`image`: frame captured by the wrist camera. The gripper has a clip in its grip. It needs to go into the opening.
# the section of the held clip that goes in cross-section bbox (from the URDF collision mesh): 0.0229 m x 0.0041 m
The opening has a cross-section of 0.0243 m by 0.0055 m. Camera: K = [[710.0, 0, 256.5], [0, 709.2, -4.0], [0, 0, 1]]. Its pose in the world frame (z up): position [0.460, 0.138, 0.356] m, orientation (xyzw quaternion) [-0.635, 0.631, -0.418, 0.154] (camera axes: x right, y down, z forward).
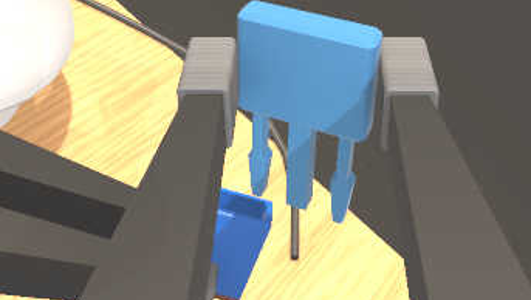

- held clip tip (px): (298, 202)
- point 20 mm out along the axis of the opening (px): (240, 127)
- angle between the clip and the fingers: 91 deg
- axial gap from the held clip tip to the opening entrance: 7.2 mm
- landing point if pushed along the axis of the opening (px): (288, 226)

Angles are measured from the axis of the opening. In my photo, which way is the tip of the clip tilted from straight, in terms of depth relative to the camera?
Away from the camera

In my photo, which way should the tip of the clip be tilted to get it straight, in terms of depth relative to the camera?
Toward the camera

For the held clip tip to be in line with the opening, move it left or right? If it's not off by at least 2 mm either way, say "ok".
left

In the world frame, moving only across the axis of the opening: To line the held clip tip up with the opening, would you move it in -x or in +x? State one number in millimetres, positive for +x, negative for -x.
+7.2

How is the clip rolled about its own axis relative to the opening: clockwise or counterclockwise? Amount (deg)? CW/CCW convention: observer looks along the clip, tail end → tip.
21 deg clockwise

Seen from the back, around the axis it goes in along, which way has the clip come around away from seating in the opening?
Clockwise

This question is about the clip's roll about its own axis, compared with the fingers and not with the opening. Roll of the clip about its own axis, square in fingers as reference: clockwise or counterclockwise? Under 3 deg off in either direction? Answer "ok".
clockwise

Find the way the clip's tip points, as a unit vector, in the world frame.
[-0.24, -0.28, -0.93]

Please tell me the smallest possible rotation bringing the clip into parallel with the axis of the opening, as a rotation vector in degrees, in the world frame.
[16, -2, -4]
